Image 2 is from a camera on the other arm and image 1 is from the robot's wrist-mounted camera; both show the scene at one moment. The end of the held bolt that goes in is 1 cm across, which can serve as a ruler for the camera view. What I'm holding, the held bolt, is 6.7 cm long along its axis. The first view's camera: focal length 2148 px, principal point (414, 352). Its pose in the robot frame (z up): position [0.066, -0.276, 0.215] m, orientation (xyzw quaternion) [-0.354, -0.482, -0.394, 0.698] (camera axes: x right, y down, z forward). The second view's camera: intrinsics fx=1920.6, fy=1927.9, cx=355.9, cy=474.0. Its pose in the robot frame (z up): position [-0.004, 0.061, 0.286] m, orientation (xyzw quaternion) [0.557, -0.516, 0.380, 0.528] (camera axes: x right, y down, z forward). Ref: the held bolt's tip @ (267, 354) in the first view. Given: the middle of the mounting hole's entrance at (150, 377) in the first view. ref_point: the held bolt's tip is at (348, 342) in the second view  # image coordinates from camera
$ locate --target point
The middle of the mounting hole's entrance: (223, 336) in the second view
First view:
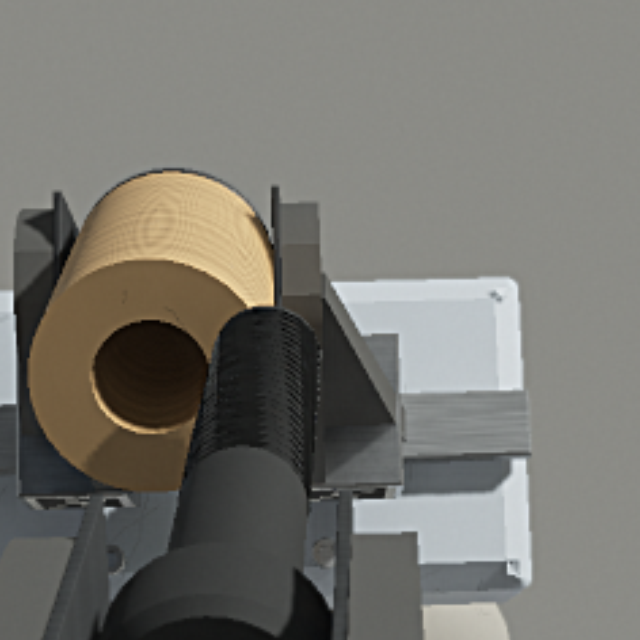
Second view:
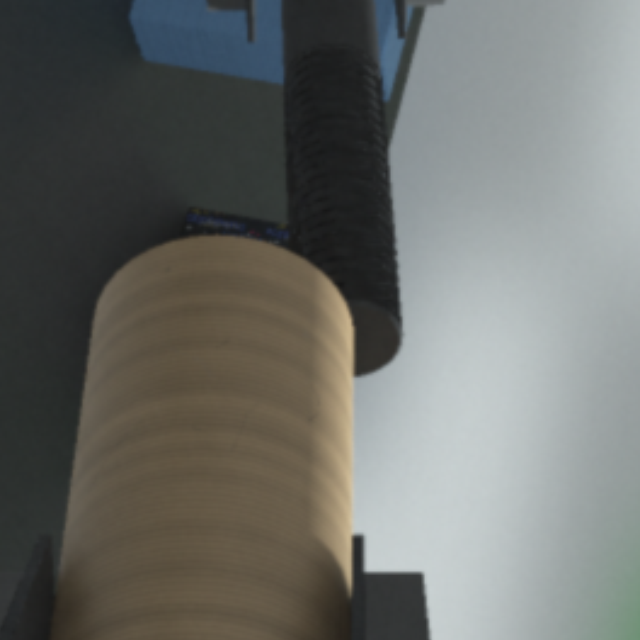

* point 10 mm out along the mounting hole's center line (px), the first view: (144, 409)
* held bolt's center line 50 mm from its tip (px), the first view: (230, 593)
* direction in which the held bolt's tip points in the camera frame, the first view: [-0.01, -0.32, 0.95]
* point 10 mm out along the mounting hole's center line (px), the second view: (229, 259)
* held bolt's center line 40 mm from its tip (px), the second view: (330, 52)
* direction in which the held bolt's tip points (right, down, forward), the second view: [0.05, 0.77, -0.64]
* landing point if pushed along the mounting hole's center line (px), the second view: (348, 355)
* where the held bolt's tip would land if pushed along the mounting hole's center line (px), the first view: (267, 349)
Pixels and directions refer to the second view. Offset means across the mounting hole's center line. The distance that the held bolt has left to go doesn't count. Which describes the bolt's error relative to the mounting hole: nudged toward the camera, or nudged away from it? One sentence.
It's nudged away from the camera.
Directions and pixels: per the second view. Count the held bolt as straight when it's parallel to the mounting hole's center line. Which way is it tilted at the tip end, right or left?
right
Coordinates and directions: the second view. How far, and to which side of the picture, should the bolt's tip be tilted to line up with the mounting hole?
3° to the left
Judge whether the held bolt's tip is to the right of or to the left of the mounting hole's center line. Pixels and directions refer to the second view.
right
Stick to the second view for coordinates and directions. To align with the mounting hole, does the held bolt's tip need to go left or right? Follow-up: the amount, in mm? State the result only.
left, 10.7 mm
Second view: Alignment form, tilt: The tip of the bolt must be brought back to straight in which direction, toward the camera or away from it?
The tip must be brought back 3° toward the camera.
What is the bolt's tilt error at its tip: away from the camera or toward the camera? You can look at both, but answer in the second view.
The tip is off by 3° away from the camera.
